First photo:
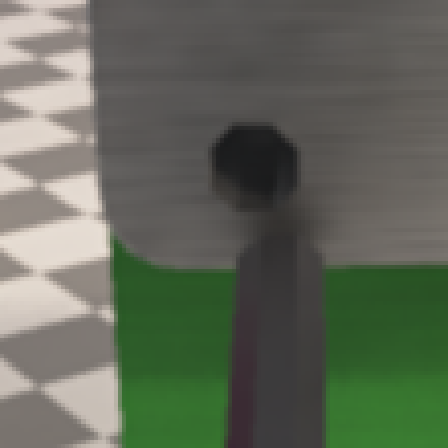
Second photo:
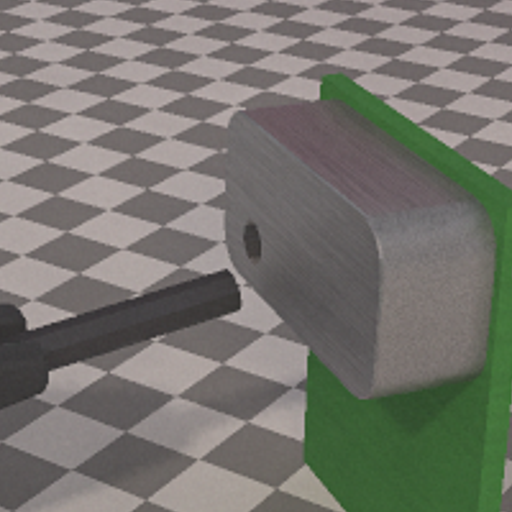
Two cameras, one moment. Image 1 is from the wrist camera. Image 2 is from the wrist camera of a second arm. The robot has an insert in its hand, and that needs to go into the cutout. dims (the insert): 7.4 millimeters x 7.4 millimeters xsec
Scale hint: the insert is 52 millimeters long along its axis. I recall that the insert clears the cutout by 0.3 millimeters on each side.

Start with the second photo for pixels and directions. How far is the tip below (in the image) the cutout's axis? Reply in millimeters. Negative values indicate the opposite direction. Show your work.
Tip at [233, 289], cutout at [252, 241]
Gap along the axis ≈ 4.5 mm
Pushed straight in, it lands at [255, 286]
Its miss has a component of 44.3 px down in the image
Scale that way ≈ 5.55 px/mm
Offset = 44.3 / 5.55 = 8.0 mm
Final answer: 8.0
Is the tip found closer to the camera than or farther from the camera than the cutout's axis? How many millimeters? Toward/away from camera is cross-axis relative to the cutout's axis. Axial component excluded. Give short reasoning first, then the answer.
The second photo: tip at [233, 289], cutout at [252, 241]
The first photo: tip at [280, 271], cutout at [253, 168]
Let g be the gap along the axis, d the offset away from the second photo's camera, and s the offset downward in the second photo
s ≈ 8.0 mm
In the second photo it looks 4.7 mm out along the axis: 0.93 g + 0.37 d - 0.01 s = 4.7
In the first photo it looks 3.4 mm across the axis (right is positive): -0.81 d + 0.59 s = 3.4
Solving: g = 4.5 mm, d = 1.6 mm
Final answer: 1.6 mm farther
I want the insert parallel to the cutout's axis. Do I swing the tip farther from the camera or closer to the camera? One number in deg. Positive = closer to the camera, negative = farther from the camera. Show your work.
If it were straight, the insert would be seen about 69° from end-on
It's seen about 73° from end-on
Its rear end leans 73 - 69 = 4° farther from the camera, so its tip points closer to the camera
Final answer: -4
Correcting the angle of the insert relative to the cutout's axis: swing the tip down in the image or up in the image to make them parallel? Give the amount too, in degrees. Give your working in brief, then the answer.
Tip at [233, 289]
30 mm back along its center line: [76, 339]
If it were straight, that would be at [73, 314]
The difference has a component of 24.9 px down in the image
At about 5.72 px/mm, that's 24.9 / 5.72 = 4.4 mm
Its rear end leans asin(4.4 / 30) = 8° that way, so its tip points up in the image
Final answer: 8° down
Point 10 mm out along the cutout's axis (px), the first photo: [248, 208]
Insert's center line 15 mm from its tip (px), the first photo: [278, 370]
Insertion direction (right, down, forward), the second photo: [0.94, -0.13, 0.30]
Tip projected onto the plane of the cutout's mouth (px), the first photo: [282, 252]
